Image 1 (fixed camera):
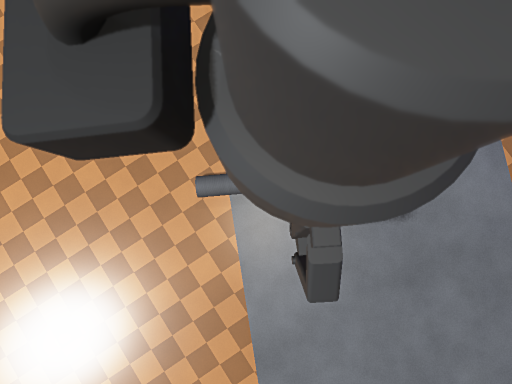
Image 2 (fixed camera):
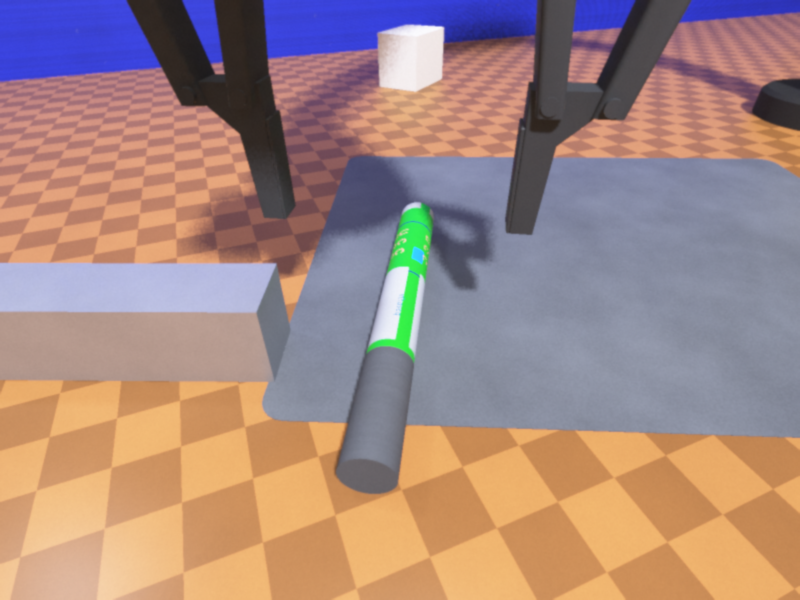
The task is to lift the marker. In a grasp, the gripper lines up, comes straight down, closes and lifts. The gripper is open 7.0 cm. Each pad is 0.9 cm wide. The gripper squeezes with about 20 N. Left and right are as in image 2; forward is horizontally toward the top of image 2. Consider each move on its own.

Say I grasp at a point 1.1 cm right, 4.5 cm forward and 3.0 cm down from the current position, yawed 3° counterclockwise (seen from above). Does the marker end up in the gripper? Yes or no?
No

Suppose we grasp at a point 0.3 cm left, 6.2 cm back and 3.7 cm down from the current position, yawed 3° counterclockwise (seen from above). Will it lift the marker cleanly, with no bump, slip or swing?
Yes.

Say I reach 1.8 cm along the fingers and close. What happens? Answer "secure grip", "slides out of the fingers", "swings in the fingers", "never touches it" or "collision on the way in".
never touches it

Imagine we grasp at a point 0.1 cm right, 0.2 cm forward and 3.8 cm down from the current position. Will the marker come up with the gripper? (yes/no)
yes

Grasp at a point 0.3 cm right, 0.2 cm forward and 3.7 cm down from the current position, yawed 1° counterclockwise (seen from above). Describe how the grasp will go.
It's held firmly, and lifts cleanly.

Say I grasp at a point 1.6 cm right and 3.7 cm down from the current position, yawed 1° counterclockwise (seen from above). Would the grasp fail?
No.

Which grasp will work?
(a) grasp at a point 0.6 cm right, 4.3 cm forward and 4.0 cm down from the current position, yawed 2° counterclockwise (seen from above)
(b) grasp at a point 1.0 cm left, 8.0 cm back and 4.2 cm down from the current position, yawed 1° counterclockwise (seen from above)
(a)

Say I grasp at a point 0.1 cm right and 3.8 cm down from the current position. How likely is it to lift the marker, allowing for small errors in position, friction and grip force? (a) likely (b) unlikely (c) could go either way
a
